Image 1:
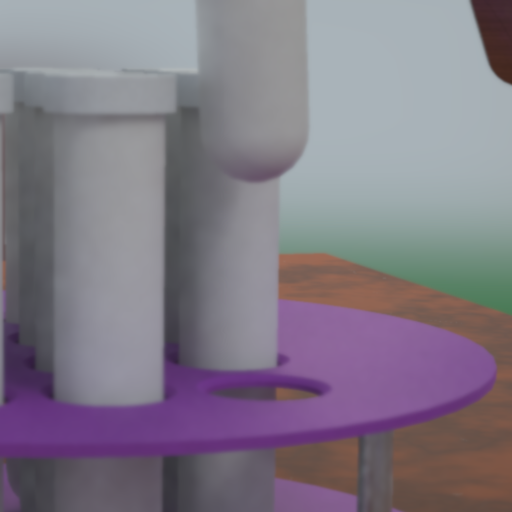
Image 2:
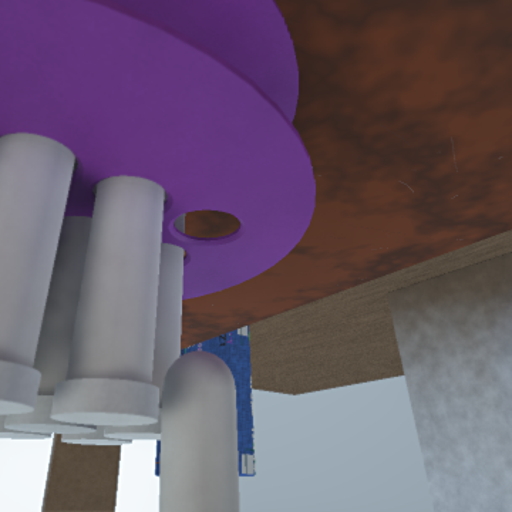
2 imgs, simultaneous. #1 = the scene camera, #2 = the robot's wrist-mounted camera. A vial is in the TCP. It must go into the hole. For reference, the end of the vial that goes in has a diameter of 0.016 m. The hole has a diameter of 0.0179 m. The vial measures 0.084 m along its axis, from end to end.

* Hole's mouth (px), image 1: [264, 386]
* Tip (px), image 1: [256, 180]
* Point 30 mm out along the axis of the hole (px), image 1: [267, 187]
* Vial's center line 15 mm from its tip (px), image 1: [253, 79]
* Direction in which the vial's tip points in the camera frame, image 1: [0.05, 0.98, 0.21]
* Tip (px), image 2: [199, 351]
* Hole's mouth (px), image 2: [207, 229]
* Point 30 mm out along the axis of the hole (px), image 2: [206, 347]
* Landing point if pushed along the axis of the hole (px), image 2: [200, 229]
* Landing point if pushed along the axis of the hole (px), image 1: [253, 385]
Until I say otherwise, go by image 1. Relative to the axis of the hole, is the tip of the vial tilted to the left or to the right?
Right
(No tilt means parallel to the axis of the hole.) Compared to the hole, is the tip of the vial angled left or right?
Right.
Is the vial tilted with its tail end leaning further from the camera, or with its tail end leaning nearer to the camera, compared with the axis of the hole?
Nearer
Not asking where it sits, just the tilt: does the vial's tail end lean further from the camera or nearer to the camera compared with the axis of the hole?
Nearer
